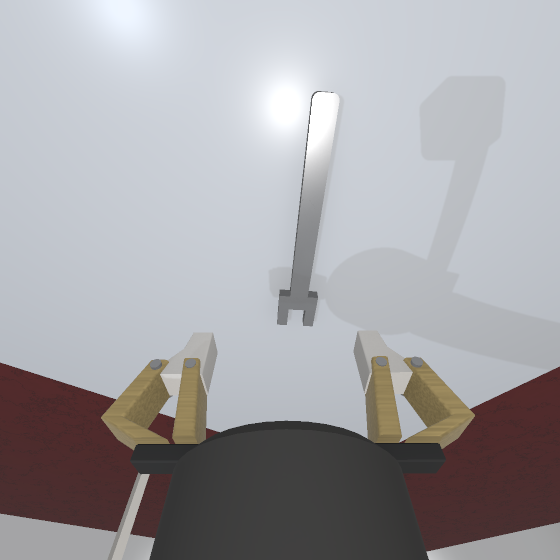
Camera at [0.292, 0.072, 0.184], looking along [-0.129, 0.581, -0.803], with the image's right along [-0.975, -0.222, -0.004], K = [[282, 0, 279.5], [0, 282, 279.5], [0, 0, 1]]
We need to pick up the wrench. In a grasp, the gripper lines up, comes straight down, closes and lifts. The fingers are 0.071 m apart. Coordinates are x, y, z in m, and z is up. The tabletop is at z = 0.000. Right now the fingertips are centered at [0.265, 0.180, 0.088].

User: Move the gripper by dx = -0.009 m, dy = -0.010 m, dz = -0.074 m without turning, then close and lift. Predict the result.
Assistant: The fingers miss it, and close on air.
